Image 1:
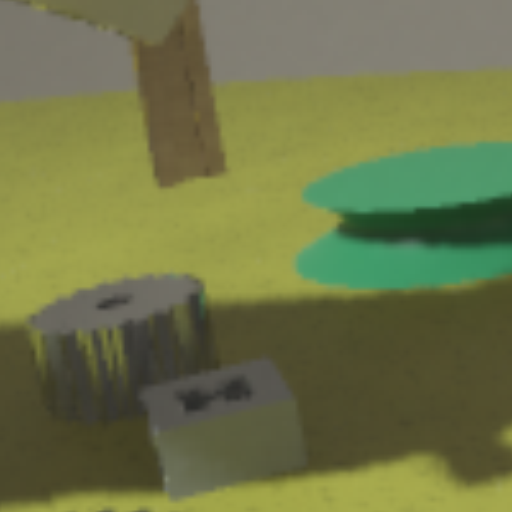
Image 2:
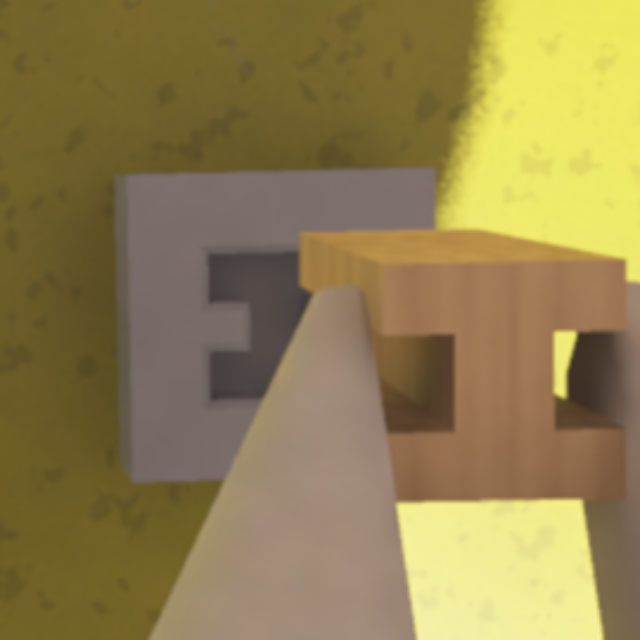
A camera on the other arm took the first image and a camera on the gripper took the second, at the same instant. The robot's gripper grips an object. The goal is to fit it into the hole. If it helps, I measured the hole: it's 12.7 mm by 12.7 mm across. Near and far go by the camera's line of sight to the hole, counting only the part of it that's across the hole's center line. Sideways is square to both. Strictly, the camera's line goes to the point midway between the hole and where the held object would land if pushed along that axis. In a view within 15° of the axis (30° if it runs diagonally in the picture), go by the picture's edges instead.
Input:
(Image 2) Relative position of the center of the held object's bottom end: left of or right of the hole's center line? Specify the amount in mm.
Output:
Right, 0.7 mm
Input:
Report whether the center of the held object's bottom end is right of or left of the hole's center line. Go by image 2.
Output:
Right
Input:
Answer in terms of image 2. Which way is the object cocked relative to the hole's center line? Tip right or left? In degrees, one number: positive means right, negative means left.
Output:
3
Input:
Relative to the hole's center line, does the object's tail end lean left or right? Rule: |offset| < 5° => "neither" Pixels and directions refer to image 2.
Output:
neither
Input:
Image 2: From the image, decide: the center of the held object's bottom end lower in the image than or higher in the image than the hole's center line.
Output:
Higher
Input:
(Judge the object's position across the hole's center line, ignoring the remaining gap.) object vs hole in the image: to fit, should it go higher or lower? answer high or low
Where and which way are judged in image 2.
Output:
low
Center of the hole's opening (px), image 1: [214, 393]
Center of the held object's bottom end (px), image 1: [190, 177]
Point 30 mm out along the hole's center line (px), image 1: [184, 241]
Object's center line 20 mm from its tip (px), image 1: [170, 69]
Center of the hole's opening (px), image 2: [283, 325]
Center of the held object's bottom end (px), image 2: [389, 319]
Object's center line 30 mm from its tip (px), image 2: [471, 363]
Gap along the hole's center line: 41.6 mm
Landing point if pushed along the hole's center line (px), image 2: [291, 288]
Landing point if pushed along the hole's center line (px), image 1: [231, 390]
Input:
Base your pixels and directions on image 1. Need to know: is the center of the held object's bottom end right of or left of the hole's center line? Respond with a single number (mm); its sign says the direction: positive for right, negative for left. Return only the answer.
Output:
3.3
